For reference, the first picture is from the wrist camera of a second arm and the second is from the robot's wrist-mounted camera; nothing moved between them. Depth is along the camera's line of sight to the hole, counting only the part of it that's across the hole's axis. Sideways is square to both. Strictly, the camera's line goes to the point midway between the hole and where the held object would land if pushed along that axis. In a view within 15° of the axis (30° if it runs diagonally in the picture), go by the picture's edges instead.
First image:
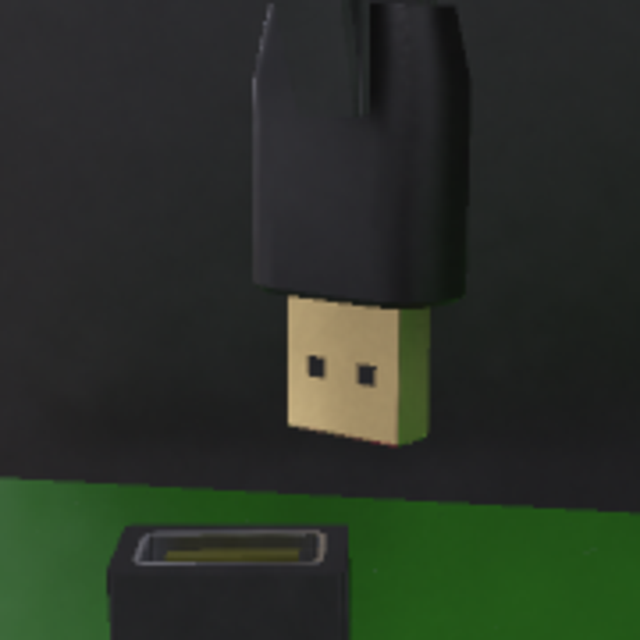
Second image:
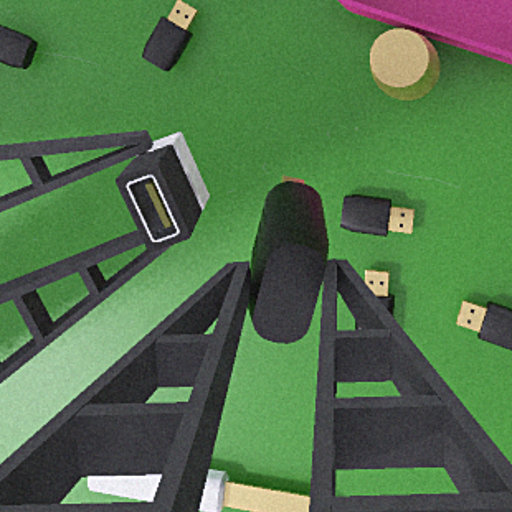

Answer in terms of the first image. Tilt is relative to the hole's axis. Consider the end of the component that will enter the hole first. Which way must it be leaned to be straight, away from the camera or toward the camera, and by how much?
Away from the camera, 4°
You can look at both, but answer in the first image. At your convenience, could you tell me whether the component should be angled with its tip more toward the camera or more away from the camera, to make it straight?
Away
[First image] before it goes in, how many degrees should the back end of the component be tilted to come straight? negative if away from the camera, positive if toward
+4°
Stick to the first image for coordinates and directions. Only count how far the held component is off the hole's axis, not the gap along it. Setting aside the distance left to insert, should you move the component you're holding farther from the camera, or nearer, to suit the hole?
Nearer
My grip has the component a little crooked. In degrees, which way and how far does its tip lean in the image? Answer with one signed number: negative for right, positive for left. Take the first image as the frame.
2°
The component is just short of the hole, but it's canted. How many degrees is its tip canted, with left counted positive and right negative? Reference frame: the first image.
+2°
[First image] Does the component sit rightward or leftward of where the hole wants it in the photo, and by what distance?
Rightward, 10.0 mm
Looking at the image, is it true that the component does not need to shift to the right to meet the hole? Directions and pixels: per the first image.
Yes
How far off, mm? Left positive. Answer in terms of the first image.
-10.0 mm
